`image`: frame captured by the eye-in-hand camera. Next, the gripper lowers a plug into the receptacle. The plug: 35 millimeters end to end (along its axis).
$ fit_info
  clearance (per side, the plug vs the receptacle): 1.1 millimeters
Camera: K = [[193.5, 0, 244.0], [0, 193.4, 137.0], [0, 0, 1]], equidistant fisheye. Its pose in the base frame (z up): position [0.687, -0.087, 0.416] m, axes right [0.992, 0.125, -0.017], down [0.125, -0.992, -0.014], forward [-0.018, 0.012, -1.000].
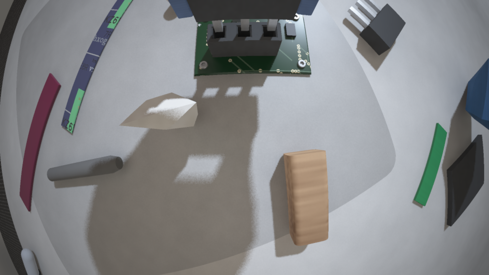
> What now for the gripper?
Shift the plug 0.9 mm to the near side. Then push it straight in.
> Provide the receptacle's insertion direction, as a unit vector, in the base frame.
[0.00, 0.00, -1.00]
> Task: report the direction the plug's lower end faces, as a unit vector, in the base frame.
[0.00, 0.01, -1.00]
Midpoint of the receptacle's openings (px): [244, 31]
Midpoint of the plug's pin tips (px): [245, 27]
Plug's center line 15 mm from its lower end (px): [244, 8]
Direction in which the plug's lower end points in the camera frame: [0.02, 0.01, 1.00]
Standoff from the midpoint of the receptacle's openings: 1.7 mm
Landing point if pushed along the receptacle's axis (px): [245, 29]
